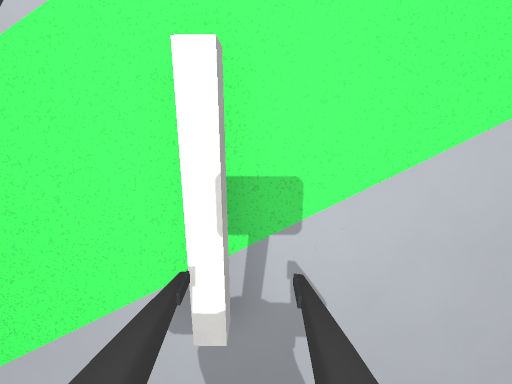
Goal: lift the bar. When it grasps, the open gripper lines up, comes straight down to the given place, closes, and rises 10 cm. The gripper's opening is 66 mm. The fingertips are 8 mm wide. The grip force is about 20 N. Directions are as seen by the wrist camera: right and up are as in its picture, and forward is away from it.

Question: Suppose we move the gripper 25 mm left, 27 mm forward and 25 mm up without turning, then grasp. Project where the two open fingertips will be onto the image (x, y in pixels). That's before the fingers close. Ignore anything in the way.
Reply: (164, 231) and (254, 233)

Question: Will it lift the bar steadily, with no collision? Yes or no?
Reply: Yes
